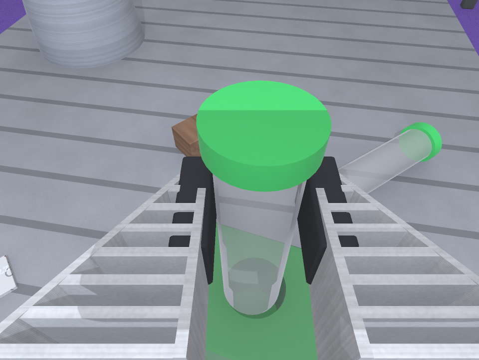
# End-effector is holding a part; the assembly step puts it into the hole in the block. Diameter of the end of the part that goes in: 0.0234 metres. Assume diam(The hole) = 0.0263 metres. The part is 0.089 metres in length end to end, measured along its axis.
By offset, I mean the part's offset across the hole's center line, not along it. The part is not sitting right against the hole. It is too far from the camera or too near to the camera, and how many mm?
Too near to the camera, by 0.7 mm.
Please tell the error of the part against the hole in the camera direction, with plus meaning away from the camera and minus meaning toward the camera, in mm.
-0.7 mm
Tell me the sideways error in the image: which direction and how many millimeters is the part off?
Left, 1.6 mm
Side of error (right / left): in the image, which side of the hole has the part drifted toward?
Left
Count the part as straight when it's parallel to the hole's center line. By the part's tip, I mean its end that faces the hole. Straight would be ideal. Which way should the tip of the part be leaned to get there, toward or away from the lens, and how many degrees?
Away from the lens, 2°
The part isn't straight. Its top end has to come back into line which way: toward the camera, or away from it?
toward
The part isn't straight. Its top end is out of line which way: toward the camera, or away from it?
away
